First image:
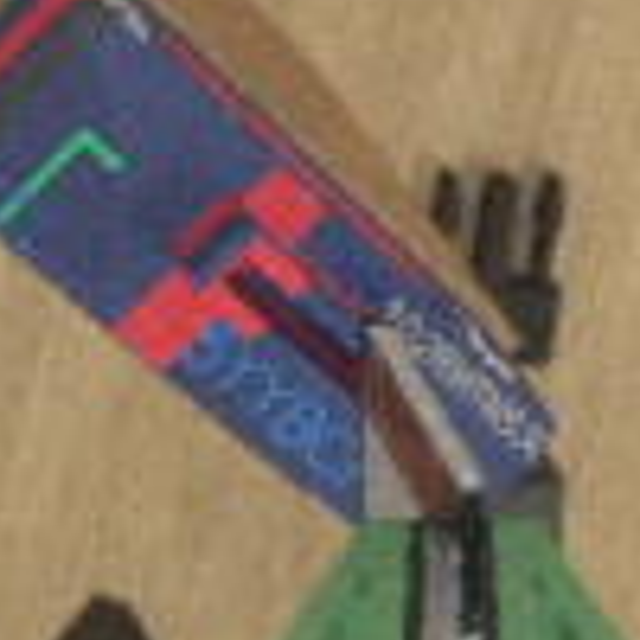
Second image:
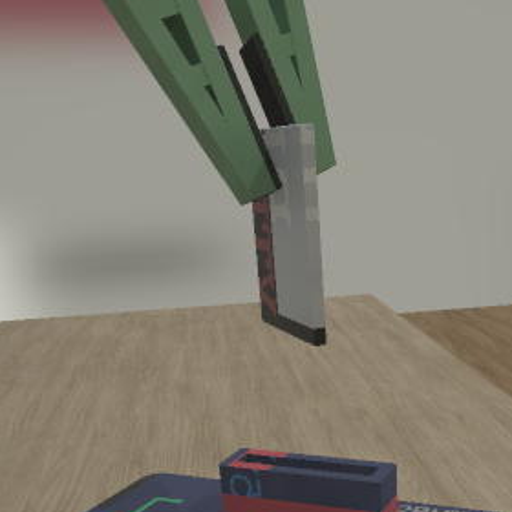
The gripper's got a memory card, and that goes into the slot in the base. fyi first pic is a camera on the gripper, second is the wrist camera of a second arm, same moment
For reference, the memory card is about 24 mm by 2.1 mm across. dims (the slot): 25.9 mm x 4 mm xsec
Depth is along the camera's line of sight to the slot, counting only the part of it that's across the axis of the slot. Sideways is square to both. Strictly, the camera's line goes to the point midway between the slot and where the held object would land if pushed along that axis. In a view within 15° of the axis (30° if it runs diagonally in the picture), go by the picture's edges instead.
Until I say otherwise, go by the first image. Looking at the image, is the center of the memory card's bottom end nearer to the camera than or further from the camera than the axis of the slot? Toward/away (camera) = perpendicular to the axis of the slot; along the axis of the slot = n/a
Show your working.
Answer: The first image: leading end at [369, 425], slot at [314, 341]
The second image: leading end at [292, 332], slot at [306, 464]
Let g be the gap along the axis, d the offset away from the first image's camera, and s the offset to the right in the first image
s ≈ 0.9 mm
In the first image it looks 9.6 mm out along the axis: 0.49 g + 0.87 d = 9.6
In the second image it looks 22.3 mm out along the axis: 0.93 g - 0.26 d + 0.26 s = 22.3
Solving: g = 23.2 mm, d = -2.0 mm
Answer: nearer
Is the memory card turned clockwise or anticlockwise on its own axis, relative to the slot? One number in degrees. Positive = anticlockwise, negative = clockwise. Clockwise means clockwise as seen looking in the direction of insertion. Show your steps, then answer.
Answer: Across its leading end, its midline runs from [358, 426] to [379, 424]
Matched to the slot, that would run from [361, 433] to [376, 418]
So it's rolled about 43° clockwise
Answer: -43
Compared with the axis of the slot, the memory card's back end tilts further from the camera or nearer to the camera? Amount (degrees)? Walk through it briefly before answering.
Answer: Leading end at [369, 425]
30 mm back along its center line: [461, 597]
If it were straight, that would be at [461, 597]
The difference has a component of 0.0 px nearer to the camera
At about 9.44 px/mm, that's 0.0 / 9.44 = 0.0 mm
Its back end leans asin(0.0 / 30) = 0° that way
Answer: 0 degrees
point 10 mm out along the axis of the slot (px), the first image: [336, 383]
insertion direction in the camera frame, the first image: [-0.29, -0.40, 0.87]
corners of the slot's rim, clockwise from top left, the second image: [236, 461], [246, 453], [379, 467], [371, 476]
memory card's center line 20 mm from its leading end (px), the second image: [282, 208]
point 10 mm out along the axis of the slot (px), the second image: [302, 410]
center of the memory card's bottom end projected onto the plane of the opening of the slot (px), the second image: [301, 460]
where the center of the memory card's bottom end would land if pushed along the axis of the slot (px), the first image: [314, 322]
